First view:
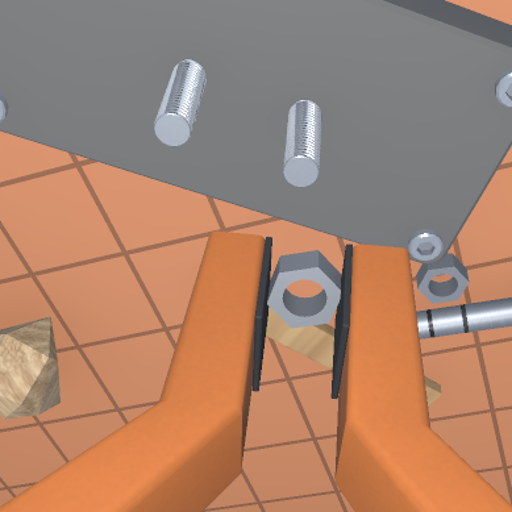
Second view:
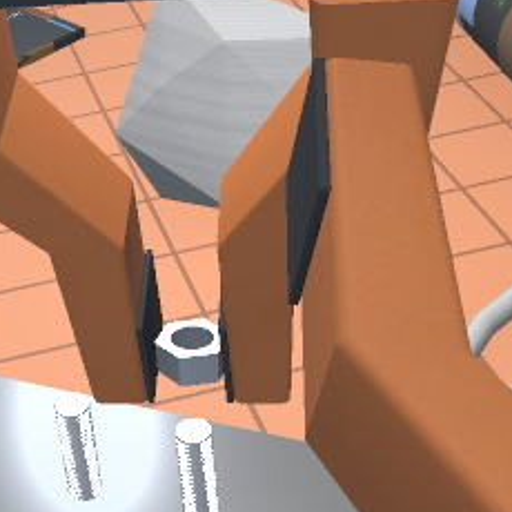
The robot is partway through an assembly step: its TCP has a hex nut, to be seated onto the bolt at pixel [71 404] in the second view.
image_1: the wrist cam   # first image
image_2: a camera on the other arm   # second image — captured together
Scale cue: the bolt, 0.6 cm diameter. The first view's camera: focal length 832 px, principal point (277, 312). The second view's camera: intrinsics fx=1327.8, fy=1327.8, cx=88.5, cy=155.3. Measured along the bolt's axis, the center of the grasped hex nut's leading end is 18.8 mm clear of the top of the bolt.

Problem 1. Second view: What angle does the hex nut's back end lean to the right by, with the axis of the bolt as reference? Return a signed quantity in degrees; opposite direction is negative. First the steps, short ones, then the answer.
Leading end at (193, 367)
10 mm back along its center line: (190, 308)
If it were straight, that would be at (188, 313)
The difference has a component of 2.9 px to the right
At about 7.0 px/mm, that's 2.9 / 7.0 = 0.4 mm
Its back end leans asin(0.4 / 10) = 2° that way, so its leading end points to the left
Answer: +2

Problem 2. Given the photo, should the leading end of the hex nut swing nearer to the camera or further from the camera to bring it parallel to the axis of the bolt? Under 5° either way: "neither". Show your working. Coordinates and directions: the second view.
If it were straight, the hex nut would be seen about 49° from end-on
It's seen about 56° from end-on
Its back end leans 56 - 49 = 7° further from the camera, so its leading end points nearer to the camera
Answer: further

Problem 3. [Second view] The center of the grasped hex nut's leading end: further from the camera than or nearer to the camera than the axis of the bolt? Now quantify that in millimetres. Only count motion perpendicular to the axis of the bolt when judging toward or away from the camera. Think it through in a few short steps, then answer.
The second view: leading end at (193, 367), bolt at (71, 404)
The first view: leading end at (305, 279), bolt at (172, 130)
Let g be the gap along the axis, d the offset away from the second view's camera, and s the offset to the right in the second view
s ≈ 19.4 mm
In the second view it looks 2.4 mm out along the axis: 0.75 g + 0.66 d - 0.04 s = 2.4
In the first view it looks 14.1 mm out along the axis: 0.51 g - 0.76 d - 0.41 s = 14.1
Solving: g = 18.7 mm, d = -16.5 mm
Answer: 16.5 mm nearer

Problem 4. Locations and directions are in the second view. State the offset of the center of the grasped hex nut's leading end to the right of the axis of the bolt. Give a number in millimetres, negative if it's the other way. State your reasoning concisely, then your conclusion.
Leading end at (193, 367), bolt at (71, 404)
Gap along the axis ≈ 18.8 mm
Pushed straight on, it lands at (202, 460)
Its miss has a component of 122.1 px to the right
Scale that way ≈ 6.28 px/mm
Offset = 122.1 / 6.28 = 19.4 mm
Answer: +19.4

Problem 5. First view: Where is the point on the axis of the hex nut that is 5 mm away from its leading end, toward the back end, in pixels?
(304, 298)

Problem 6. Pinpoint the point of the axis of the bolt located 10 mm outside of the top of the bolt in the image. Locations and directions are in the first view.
(161, 164)

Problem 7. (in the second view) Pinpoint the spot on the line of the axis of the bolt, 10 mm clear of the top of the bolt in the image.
(64, 357)

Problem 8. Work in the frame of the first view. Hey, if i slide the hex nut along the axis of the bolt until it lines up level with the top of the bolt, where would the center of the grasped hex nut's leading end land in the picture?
(309, 208)
